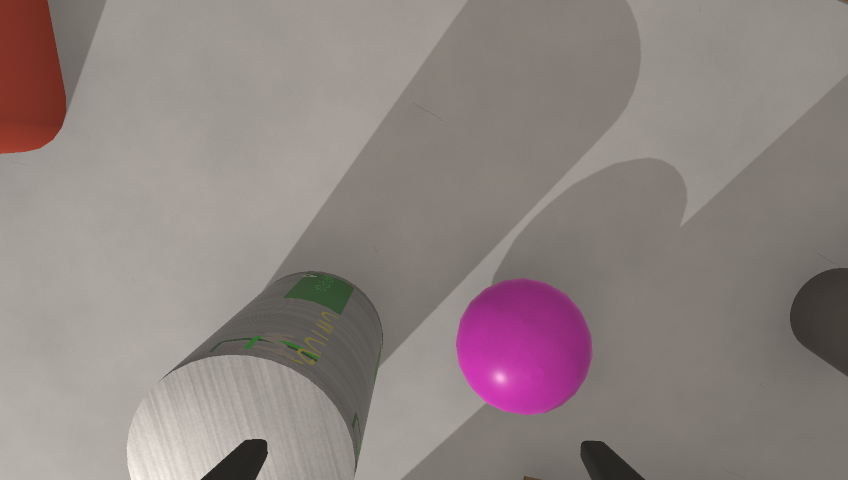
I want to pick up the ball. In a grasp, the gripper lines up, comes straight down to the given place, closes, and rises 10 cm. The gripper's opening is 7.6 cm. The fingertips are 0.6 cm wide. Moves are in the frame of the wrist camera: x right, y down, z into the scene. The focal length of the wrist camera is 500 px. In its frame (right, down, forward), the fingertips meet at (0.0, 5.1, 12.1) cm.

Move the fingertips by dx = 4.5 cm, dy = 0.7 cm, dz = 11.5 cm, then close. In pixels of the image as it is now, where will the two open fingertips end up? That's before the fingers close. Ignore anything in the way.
(439, 362) and (600, 363)

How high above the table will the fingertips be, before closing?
3.5 cm

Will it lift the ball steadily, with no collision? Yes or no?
Yes
